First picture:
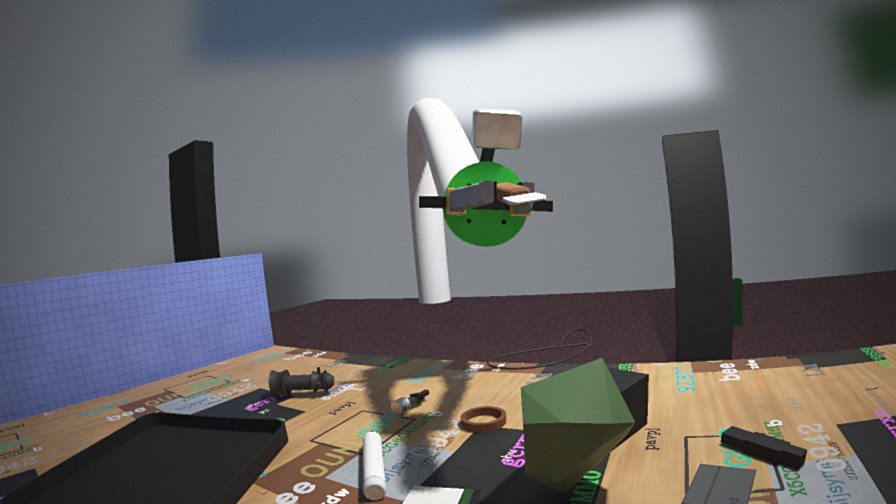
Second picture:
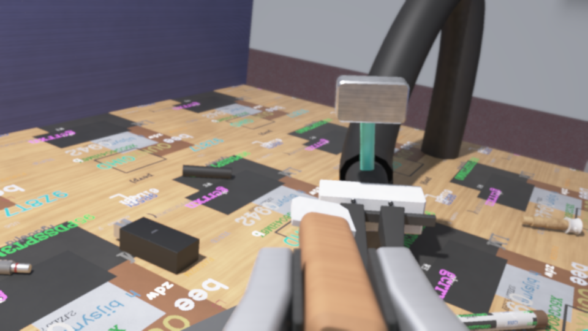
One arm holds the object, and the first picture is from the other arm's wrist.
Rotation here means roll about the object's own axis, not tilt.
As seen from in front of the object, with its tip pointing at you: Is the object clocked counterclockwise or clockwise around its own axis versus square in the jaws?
counterclockwise

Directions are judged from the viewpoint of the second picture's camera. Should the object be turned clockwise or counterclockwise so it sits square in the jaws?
counterclockwise

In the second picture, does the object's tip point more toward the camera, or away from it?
away

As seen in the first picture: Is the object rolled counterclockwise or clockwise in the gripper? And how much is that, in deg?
counterclockwise, 11 degrees

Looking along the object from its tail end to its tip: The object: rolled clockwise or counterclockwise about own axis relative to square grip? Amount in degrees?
clockwise, 11 degrees
